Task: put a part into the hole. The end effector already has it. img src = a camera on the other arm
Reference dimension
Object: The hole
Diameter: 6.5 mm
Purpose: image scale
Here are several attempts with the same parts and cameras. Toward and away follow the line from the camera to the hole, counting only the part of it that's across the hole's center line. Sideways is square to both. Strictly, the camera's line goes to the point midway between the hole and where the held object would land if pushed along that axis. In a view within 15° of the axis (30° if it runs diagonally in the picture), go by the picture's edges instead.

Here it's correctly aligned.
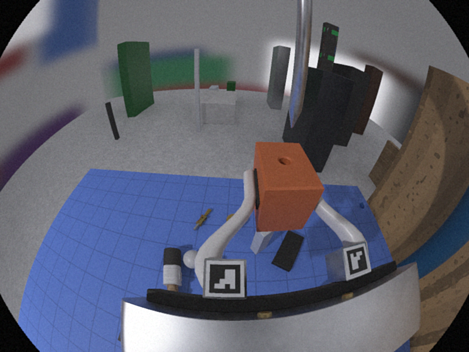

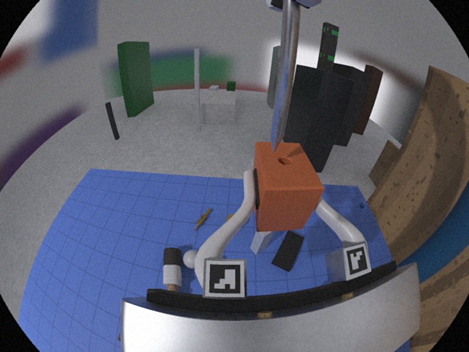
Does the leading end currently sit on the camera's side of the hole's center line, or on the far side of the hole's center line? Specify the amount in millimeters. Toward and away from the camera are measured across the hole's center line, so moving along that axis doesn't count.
7.6 mm to the camera's side

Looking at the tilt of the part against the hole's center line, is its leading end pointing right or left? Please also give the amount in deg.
1 degree left
